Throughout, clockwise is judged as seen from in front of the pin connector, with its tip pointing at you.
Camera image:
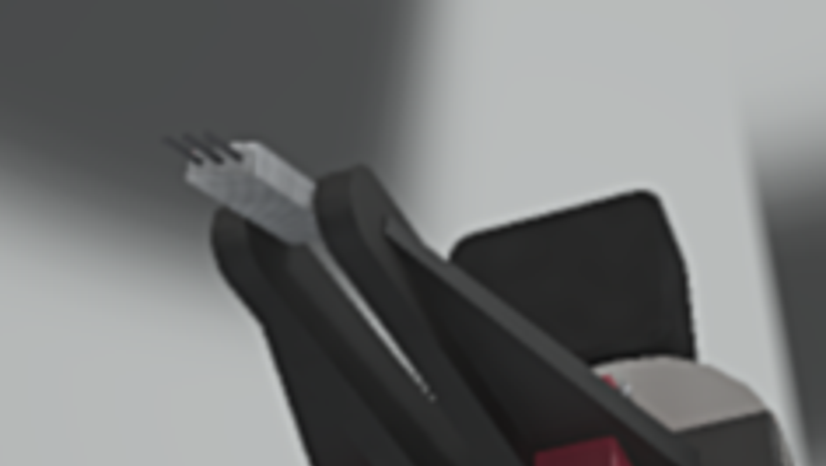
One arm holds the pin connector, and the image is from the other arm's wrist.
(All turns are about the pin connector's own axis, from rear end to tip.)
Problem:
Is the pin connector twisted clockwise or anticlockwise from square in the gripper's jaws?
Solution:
clockwise
